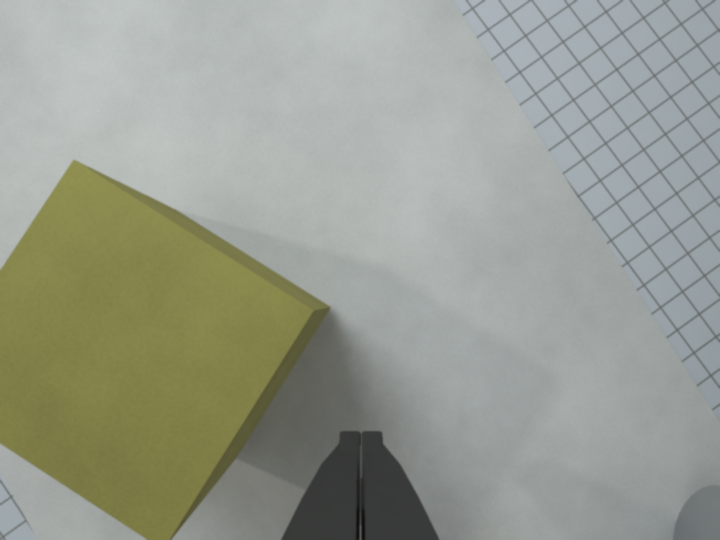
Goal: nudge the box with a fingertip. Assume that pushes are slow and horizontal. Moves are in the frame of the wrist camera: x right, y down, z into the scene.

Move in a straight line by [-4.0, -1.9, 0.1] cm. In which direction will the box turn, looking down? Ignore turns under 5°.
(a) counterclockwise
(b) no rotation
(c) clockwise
b
